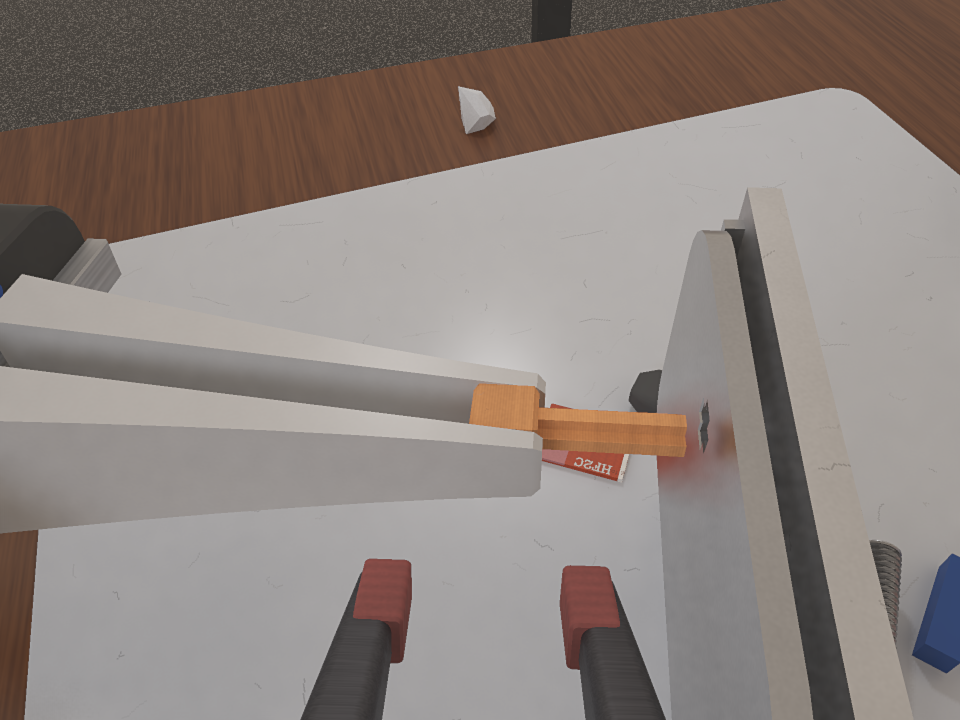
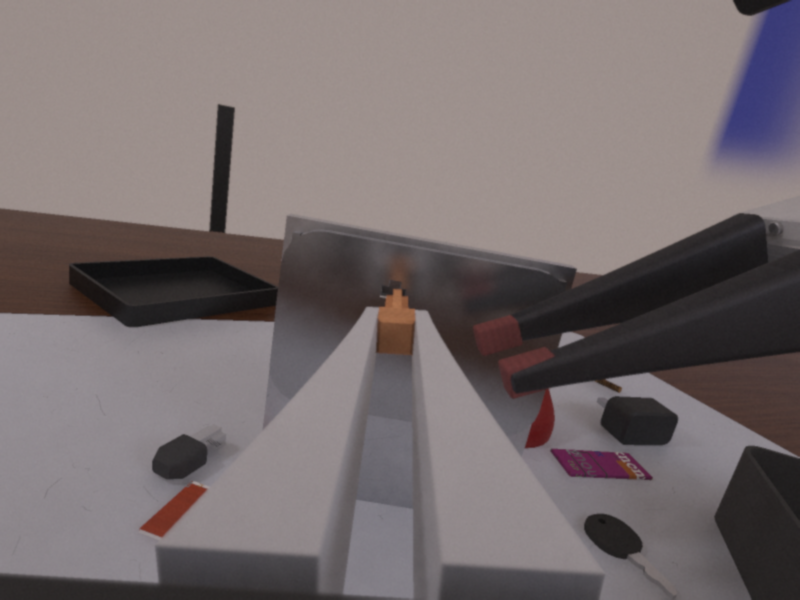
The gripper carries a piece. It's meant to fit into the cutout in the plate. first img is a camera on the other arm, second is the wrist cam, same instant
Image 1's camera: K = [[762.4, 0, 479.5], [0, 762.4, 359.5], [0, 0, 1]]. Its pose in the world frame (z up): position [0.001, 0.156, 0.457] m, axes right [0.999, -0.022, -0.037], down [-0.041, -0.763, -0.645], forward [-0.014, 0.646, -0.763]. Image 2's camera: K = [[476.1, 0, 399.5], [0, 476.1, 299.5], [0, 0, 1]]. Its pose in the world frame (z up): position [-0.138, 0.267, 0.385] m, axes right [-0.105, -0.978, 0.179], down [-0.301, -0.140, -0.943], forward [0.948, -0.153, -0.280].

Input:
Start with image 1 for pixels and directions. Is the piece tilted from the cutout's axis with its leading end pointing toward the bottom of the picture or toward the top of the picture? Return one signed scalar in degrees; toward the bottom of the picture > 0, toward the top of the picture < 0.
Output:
0

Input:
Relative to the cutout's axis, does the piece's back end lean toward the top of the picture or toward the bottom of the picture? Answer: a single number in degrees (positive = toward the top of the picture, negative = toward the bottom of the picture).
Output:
0

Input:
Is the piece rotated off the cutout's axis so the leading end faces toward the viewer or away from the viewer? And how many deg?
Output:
0 degrees

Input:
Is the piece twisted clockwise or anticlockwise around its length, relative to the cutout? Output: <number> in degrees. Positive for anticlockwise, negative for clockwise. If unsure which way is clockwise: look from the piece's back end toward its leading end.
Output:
7

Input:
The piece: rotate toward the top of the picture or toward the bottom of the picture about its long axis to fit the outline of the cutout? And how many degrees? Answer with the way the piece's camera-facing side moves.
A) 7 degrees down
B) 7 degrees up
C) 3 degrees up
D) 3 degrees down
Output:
A
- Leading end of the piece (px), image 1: (683, 435)
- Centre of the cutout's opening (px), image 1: (703, 425)
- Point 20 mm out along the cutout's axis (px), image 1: (599, 419)
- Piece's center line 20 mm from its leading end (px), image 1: (579, 430)
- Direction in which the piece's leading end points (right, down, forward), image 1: [1.00, 0.05, -0.09]
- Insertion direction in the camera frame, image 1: [0.99, 0.05, -0.09]
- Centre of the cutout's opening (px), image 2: (393, 293)
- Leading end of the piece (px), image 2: (396, 299)
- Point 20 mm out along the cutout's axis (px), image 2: (391, 308)
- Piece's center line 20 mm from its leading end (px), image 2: (396, 315)
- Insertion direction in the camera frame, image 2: [0.01, -0.28, 0.96]
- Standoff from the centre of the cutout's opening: 3.8 mm
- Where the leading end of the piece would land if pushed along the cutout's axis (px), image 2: (397, 297)
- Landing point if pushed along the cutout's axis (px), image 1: (703, 436)
